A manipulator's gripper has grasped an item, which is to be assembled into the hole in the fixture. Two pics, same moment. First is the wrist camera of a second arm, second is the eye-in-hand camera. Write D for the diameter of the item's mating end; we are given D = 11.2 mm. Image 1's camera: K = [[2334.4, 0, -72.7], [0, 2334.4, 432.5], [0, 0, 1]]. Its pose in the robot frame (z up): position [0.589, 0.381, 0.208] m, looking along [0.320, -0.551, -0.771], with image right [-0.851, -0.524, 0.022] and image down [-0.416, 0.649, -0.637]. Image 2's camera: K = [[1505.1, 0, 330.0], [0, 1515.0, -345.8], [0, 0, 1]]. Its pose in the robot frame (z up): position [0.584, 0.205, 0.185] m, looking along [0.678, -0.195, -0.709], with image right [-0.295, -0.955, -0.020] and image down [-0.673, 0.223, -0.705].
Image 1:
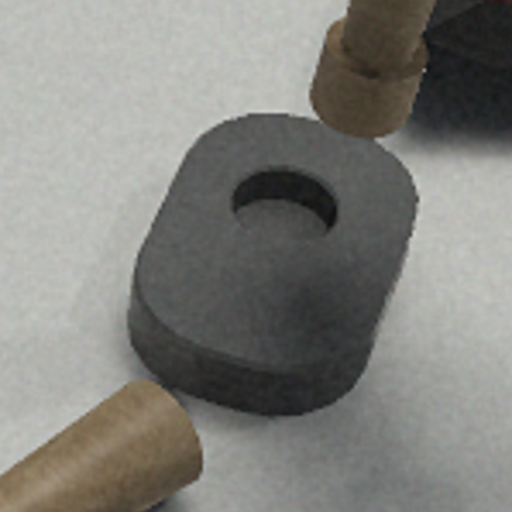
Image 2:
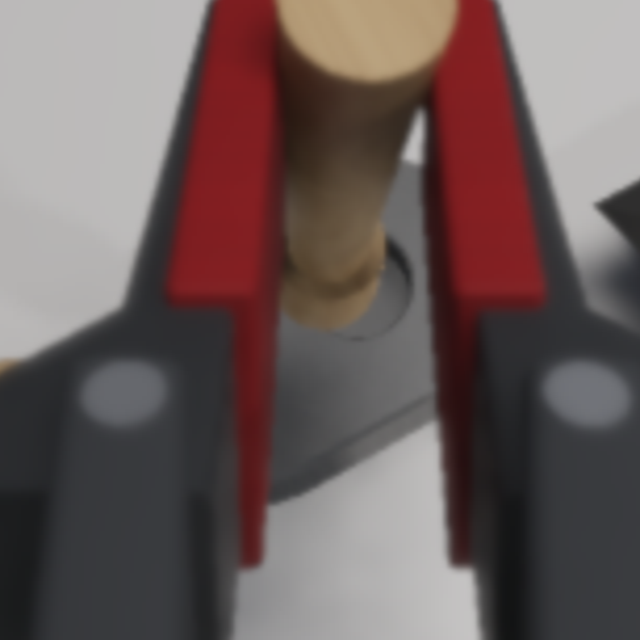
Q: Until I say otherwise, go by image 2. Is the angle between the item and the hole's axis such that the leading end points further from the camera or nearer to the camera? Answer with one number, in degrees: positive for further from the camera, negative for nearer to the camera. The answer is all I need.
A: +2
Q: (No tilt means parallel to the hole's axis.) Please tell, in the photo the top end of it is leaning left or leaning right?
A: right
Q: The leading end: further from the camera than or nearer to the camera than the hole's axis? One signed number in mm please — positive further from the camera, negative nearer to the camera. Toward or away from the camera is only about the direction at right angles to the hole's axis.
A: -9.4
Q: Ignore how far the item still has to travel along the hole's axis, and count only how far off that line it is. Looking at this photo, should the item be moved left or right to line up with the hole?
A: It should be moved right.
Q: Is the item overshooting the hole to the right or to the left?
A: left
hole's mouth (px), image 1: [284, 204]
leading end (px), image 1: [357, 106]
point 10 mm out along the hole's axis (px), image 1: [296, 143]
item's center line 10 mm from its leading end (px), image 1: [380, 35]
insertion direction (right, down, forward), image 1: [-0.02, 0.64, 0.77]
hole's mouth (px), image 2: [356, 280]
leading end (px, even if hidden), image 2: [323, 274]
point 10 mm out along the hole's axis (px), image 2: [356, 243]
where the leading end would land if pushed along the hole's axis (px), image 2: [328, 365]
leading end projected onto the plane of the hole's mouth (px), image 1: [323, 260]
